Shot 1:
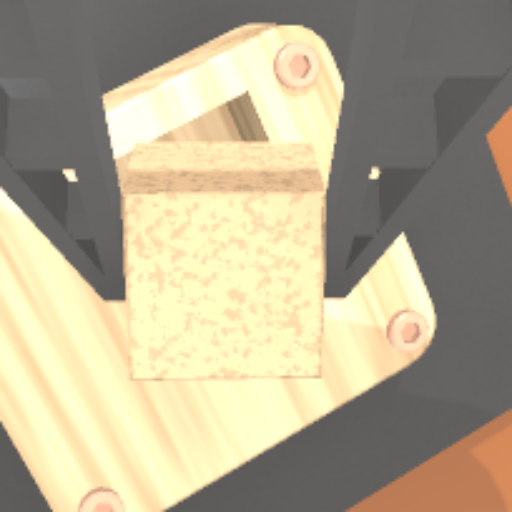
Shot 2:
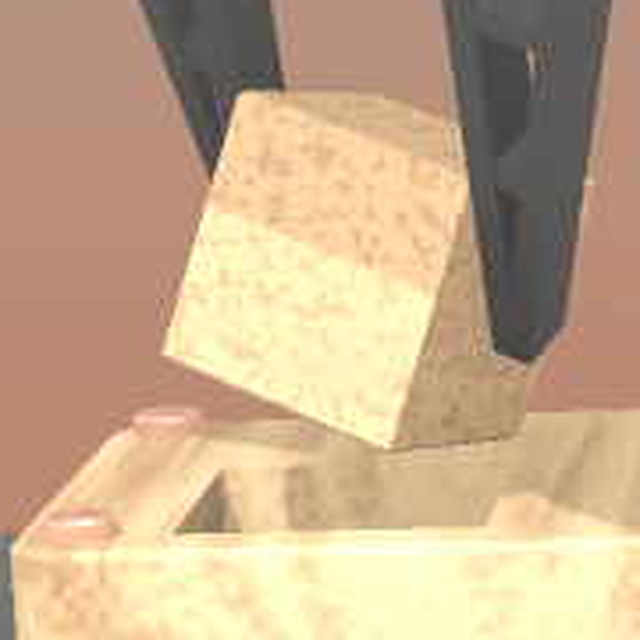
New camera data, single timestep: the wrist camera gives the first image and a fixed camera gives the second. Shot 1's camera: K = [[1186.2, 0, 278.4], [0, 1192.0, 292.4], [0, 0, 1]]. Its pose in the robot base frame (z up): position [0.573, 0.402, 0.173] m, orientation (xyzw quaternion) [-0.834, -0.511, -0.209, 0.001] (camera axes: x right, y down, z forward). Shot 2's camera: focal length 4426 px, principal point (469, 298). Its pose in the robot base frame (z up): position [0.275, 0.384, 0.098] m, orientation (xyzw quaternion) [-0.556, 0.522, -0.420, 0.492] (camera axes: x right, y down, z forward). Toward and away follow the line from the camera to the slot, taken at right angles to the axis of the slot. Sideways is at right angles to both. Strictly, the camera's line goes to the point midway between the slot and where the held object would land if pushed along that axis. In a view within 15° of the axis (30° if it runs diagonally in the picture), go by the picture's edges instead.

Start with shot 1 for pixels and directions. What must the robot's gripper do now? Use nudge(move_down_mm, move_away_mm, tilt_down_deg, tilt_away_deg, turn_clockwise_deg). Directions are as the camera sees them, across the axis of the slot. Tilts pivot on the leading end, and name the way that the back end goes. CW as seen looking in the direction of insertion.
nudge(0.2, 0.0, -16, 11, -23)
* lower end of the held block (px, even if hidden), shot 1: (224, 225)
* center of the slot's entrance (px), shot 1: (205, 217)
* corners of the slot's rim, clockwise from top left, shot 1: (80, 177), (247, 90), (319, 254), (163, 341)
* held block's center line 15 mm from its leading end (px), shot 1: (225, 267)
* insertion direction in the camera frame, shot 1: [-0.35, -0.21, 0.91]
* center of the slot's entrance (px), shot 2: (348, 497)
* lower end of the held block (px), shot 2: (341, 400)
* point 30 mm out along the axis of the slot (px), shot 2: (328, 120)
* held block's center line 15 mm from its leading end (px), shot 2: (395, 220)
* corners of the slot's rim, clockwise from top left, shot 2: (221, 469), (515, 462), (486, 527), (171, 534)
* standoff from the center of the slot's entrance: 8 mm
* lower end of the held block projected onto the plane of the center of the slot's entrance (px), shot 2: (346, 497)
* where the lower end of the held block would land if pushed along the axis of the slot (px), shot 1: (206, 215)
